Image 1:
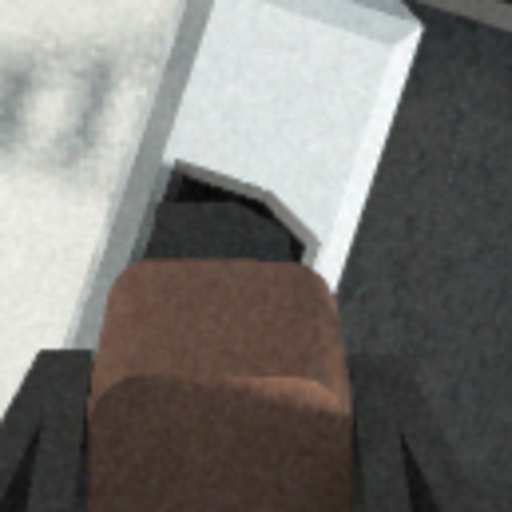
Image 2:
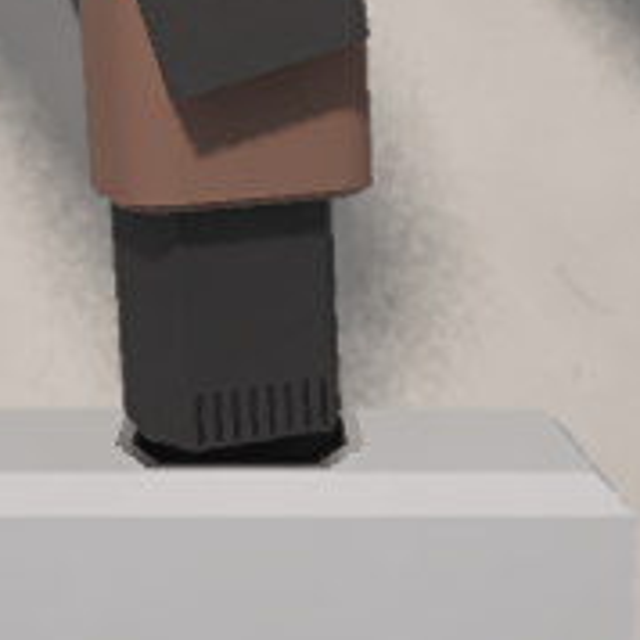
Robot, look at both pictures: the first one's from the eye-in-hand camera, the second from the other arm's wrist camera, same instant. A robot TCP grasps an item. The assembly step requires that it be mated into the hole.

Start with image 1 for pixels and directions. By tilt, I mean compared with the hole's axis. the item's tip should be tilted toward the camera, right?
no
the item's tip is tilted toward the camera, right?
yes
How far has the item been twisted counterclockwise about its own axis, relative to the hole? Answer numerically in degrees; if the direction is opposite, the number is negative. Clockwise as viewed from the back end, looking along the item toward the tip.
18
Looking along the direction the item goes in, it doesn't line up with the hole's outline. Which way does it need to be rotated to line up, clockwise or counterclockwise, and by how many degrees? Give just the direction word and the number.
clockwise 18
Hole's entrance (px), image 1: (220, 283)
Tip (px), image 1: (221, 288)
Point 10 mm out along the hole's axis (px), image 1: (221, 325)
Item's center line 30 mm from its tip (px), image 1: (219, 464)
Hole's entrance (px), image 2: (239, 439)
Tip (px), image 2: (240, 421)
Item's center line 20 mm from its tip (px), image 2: (225, 150)
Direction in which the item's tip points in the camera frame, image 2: [0.05, 0.99, 0.12]
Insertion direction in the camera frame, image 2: [0.00, 0.99, 0.11]
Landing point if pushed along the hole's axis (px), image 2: (240, 439)
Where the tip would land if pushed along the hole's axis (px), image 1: (221, 283)
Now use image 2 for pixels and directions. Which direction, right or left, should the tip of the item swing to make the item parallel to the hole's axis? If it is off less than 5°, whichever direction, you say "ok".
ok
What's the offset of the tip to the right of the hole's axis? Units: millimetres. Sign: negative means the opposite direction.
0
